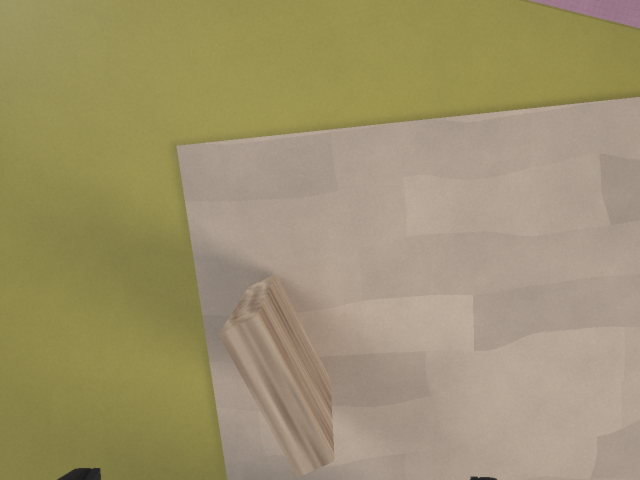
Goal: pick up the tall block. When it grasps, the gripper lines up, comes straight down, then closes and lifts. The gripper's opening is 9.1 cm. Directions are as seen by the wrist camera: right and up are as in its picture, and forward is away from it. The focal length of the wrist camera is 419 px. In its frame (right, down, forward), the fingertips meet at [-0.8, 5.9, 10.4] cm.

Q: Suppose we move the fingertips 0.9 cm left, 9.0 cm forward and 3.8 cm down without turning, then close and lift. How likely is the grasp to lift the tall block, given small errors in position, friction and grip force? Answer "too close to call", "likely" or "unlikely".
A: unlikely

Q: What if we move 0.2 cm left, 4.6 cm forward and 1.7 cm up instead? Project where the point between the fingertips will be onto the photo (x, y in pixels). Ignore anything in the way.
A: [291, 357]

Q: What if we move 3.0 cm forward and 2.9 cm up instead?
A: [293, 332]

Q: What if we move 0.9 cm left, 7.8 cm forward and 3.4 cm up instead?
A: [279, 298]

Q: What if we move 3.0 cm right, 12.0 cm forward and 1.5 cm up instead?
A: [360, 321]

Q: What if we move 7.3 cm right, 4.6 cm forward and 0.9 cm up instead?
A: [501, 381]
